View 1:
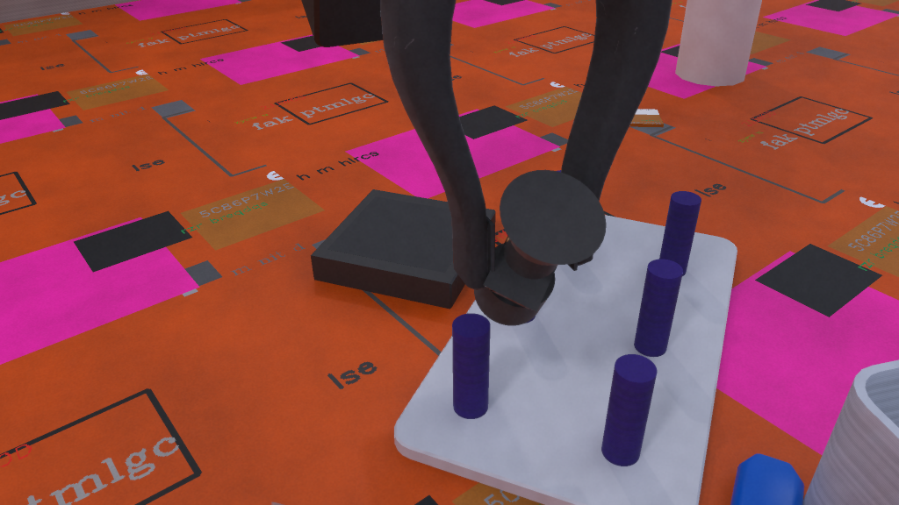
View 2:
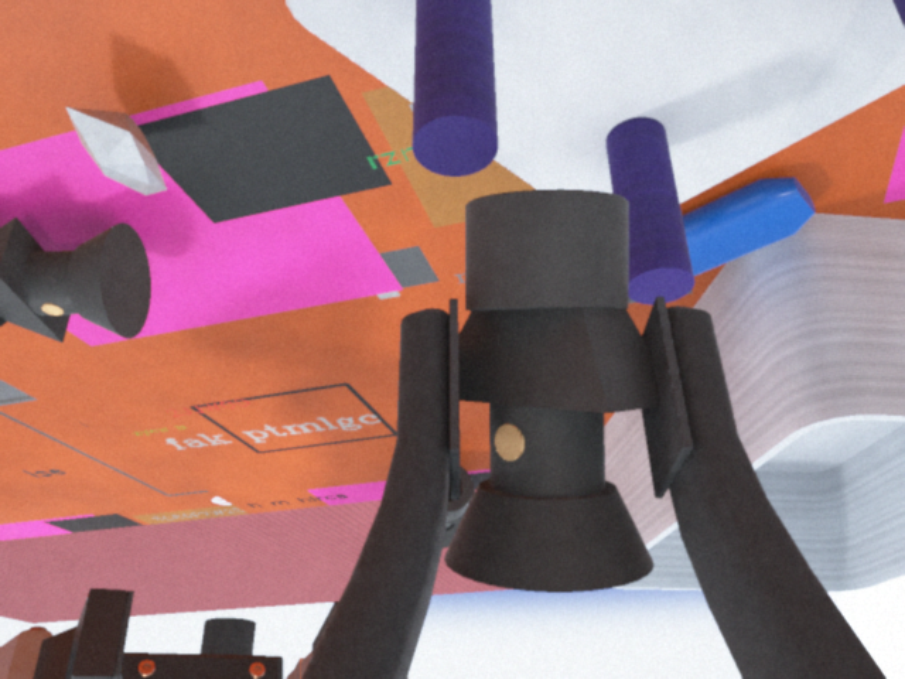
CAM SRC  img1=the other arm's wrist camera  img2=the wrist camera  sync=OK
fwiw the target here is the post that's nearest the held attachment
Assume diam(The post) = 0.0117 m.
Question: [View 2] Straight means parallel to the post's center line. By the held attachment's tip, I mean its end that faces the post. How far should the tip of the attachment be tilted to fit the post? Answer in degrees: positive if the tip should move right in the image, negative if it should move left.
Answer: -2°
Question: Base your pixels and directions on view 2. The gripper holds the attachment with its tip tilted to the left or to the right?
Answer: The tip is tilted to the right.
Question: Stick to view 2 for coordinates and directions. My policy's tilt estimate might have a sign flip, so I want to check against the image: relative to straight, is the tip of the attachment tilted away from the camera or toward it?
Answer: The tip is tilted toward the camera.
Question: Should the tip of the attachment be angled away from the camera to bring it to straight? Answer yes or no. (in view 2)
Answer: yes
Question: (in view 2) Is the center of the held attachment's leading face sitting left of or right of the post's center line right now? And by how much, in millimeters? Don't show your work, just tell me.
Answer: right, 12 mm
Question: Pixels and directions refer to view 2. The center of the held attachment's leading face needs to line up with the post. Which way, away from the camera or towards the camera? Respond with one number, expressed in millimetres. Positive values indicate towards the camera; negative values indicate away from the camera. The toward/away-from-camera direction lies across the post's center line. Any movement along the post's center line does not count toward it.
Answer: 2
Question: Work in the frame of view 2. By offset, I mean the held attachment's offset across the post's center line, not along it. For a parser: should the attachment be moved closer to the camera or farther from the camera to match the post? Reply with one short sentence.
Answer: It should be moved closer to the camera.
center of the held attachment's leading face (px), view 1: (507, 293)
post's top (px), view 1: (471, 325)
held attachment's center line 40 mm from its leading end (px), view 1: (545, 228)
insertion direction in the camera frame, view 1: [0.01, 0.83, 0.55]
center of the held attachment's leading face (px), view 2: (545, 203)
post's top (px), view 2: (455, 147)
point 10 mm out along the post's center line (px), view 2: (456, 205)
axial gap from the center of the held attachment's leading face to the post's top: 9 mm
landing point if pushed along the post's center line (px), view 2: (540, 150)
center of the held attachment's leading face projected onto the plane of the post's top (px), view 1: (506, 317)
